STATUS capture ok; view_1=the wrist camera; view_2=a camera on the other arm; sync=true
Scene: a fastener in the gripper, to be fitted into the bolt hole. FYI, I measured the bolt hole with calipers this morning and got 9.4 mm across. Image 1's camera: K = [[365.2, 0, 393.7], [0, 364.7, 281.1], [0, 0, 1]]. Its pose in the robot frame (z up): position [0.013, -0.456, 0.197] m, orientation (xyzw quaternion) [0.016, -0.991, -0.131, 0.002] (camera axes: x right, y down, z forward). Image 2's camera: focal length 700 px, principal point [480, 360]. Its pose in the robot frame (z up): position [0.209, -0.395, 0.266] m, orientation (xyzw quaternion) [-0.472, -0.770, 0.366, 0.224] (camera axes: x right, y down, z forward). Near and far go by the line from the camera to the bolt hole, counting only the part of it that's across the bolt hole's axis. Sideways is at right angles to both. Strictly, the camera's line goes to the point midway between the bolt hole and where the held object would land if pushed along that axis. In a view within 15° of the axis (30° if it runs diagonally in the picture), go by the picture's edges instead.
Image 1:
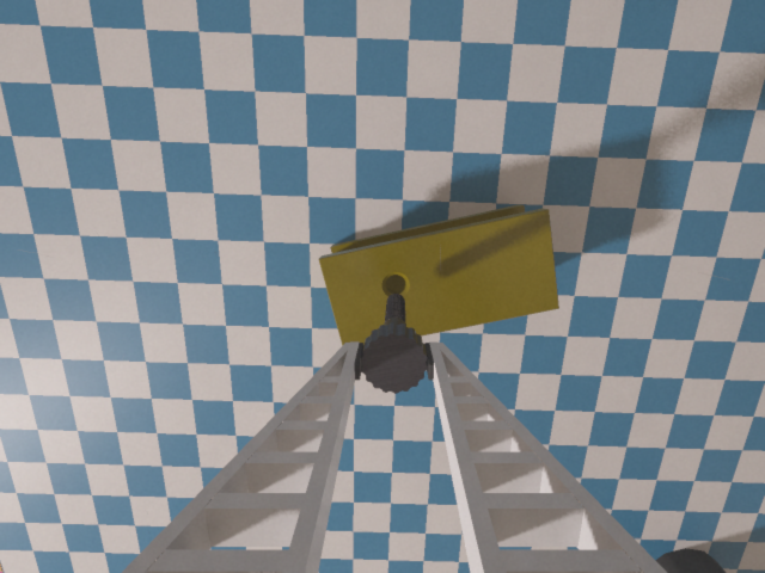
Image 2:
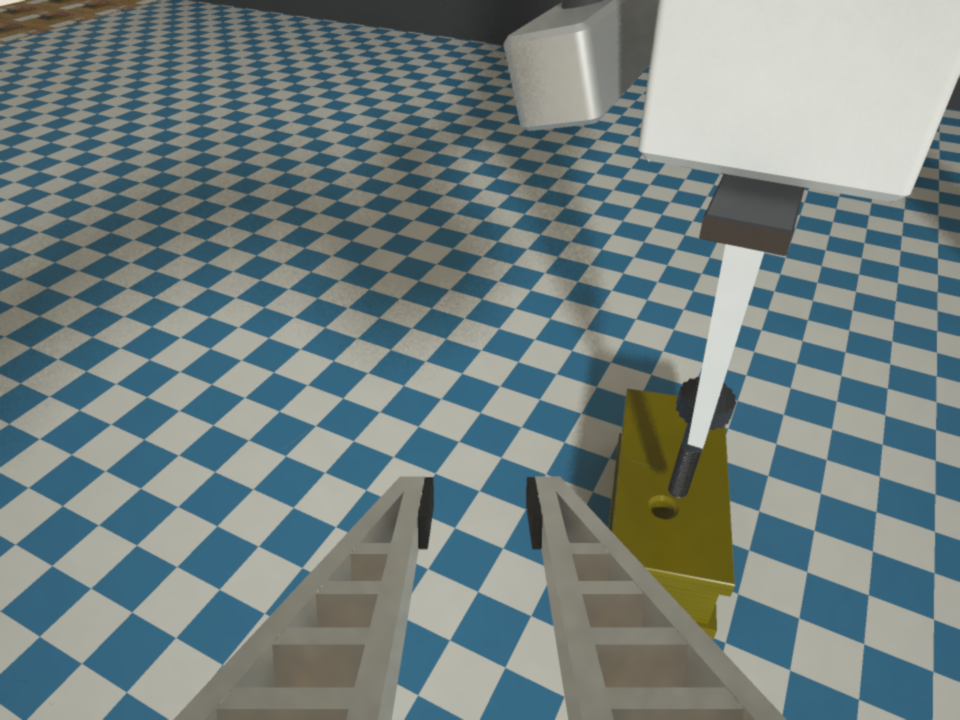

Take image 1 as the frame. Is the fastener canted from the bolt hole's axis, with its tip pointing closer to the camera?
yes
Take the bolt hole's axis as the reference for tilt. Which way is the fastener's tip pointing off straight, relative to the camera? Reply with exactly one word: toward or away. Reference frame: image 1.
toward
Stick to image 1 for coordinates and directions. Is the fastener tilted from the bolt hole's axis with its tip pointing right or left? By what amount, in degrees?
0.9° right
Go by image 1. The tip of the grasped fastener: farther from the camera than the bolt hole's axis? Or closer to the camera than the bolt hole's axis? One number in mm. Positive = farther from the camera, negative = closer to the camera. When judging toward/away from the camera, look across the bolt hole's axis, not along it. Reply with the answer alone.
+4
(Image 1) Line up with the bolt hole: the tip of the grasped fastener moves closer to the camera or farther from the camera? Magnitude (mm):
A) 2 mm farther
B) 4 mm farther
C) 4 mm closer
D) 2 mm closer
C
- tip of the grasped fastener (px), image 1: [395, 301]
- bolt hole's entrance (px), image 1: [395, 285]
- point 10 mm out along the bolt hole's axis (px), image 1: [395, 291]
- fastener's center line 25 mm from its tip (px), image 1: [395, 325]
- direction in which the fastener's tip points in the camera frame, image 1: [0.01, -0.29, 0.96]
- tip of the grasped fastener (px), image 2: [677, 490]
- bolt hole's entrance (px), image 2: [663, 507]
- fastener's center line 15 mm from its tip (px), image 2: [685, 465]
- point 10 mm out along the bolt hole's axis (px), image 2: [667, 491]
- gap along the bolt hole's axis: 12 mm
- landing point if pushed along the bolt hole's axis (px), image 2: [672, 510]
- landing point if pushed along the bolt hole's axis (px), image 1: [395, 293]
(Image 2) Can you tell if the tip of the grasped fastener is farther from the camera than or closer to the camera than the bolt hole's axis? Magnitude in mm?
0 mm
